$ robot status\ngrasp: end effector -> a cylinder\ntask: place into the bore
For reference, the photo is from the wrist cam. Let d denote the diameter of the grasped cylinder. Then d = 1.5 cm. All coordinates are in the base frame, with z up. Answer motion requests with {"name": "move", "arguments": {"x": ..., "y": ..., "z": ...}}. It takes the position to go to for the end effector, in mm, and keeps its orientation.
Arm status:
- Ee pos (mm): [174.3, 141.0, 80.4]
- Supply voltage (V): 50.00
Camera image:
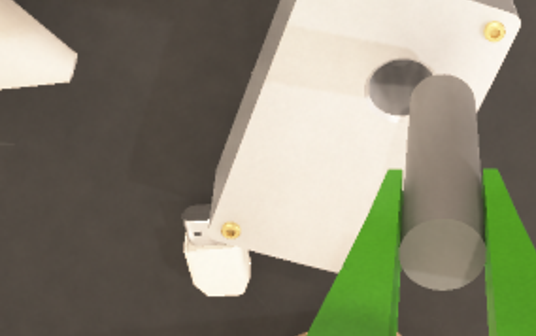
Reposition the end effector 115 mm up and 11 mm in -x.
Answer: {"name": "move", "arguments": {"x": 163.3, "y": 141.0, "z": 195.4}}
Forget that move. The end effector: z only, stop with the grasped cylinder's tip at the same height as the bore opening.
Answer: {"name": "move", "arguments": {"x": 174.3, "y": 141.0, "z": 68.2}}
